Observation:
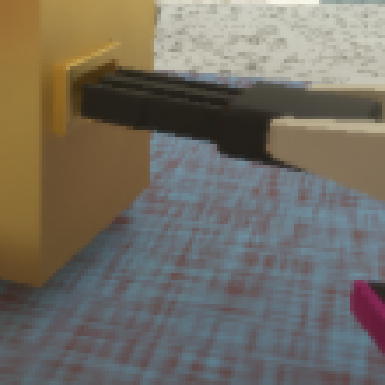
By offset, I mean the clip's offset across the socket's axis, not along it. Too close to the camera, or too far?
Too close.
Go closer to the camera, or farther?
Farther.
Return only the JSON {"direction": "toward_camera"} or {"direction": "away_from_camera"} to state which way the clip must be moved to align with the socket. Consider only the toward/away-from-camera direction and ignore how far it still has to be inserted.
{"direction": "away_from_camera"}
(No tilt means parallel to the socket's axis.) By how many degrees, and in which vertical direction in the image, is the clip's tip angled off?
3° up
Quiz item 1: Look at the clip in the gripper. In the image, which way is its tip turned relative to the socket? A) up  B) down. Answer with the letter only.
A
